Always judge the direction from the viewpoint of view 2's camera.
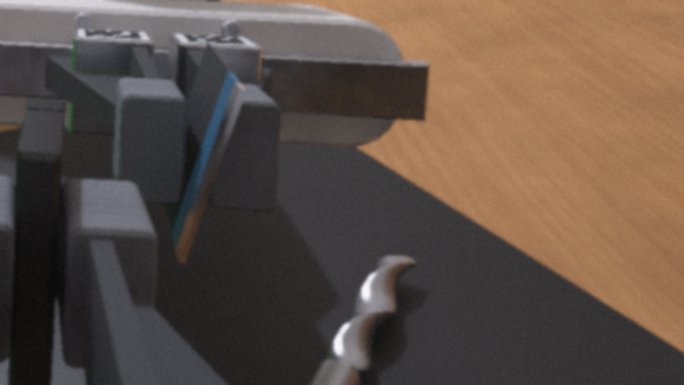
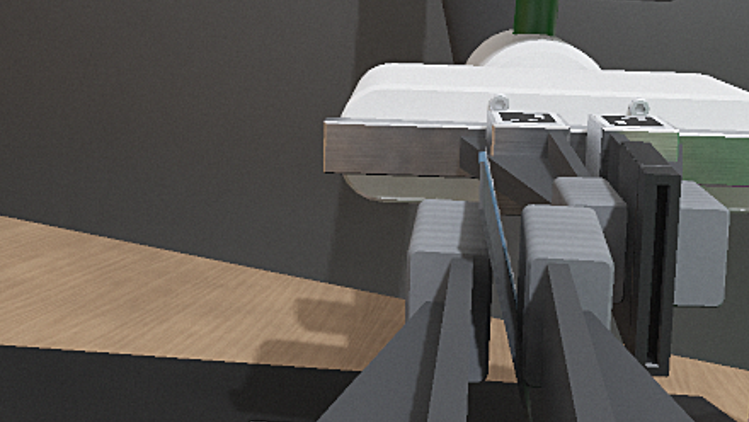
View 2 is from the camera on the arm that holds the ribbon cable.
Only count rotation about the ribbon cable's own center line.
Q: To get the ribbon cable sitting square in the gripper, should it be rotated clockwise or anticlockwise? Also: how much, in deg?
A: clockwise, 14°
